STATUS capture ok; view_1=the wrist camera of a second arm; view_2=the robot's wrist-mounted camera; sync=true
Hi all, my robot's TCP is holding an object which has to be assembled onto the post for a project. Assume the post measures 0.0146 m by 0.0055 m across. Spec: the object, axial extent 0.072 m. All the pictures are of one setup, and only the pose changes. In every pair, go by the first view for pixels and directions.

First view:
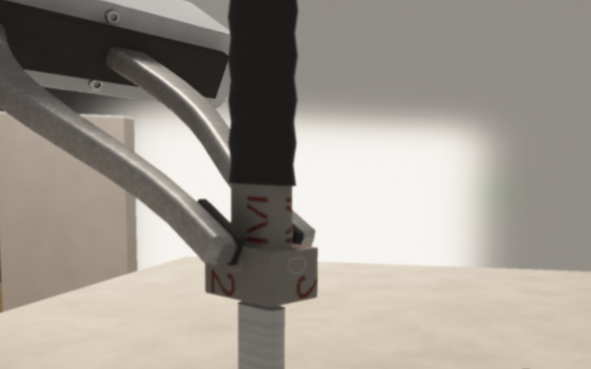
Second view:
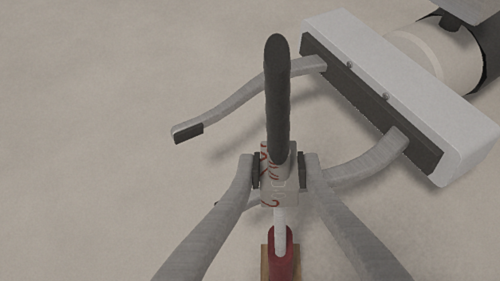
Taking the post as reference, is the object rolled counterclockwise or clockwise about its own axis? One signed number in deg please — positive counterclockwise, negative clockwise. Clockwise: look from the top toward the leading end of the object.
0
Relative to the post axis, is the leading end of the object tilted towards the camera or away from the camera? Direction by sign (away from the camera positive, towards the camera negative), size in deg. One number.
0
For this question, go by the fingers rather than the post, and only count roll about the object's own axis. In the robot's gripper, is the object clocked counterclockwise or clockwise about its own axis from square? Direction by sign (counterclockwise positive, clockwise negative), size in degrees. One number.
0
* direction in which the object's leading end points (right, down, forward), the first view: [-0.04, 0.99, 0.12]

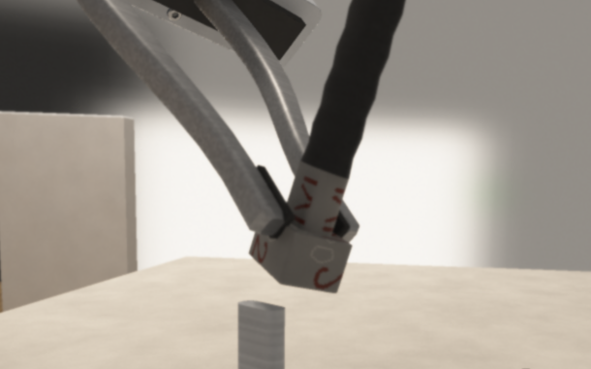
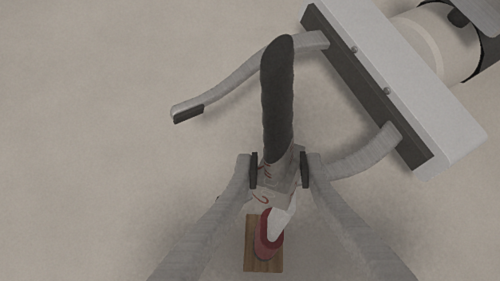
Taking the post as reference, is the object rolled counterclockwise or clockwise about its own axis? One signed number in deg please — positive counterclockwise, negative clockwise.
-21
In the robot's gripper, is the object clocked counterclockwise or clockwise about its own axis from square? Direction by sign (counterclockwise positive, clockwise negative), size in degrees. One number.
-21
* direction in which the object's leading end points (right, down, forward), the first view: [-0.32, 0.94, 0.11]

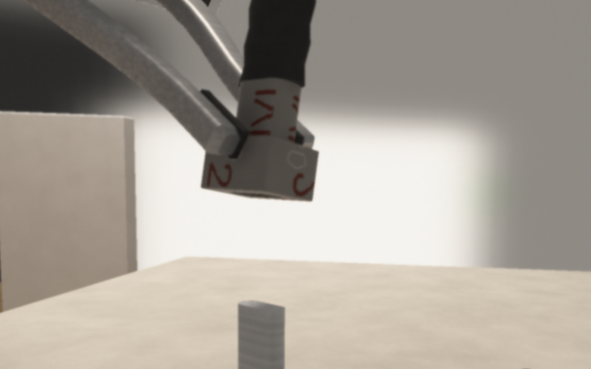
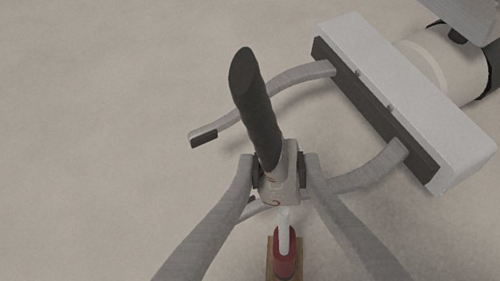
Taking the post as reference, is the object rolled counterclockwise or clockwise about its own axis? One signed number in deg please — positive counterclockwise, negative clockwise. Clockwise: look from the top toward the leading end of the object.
-1
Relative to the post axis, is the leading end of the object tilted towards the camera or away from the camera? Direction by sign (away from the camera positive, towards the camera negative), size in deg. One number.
-7
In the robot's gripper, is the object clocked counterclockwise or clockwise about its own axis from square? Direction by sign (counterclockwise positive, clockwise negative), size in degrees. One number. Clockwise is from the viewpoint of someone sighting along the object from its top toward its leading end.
-4
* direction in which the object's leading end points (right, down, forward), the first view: [-0.12, 0.99, -0.03]

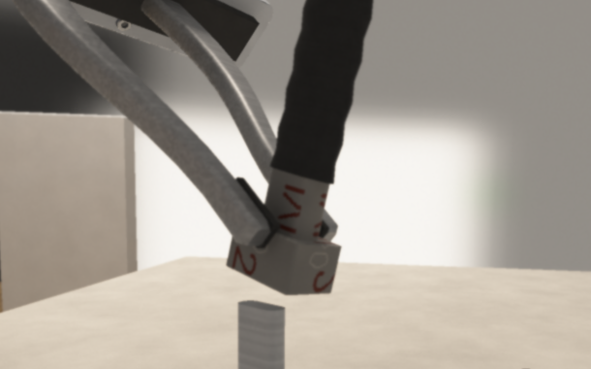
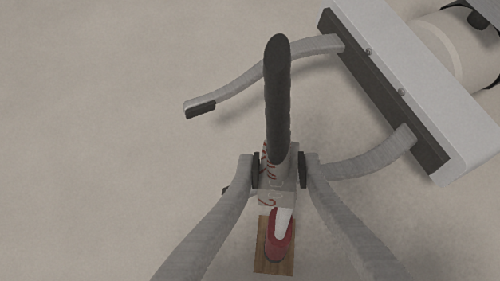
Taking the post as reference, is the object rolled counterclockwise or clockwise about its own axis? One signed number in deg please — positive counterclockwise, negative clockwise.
-2
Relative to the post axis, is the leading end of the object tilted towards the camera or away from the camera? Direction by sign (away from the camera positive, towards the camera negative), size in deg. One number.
4
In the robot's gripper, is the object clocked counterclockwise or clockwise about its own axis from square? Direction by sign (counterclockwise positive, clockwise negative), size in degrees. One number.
-7
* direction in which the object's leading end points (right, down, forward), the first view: [-0.24, 0.96, 0.13]
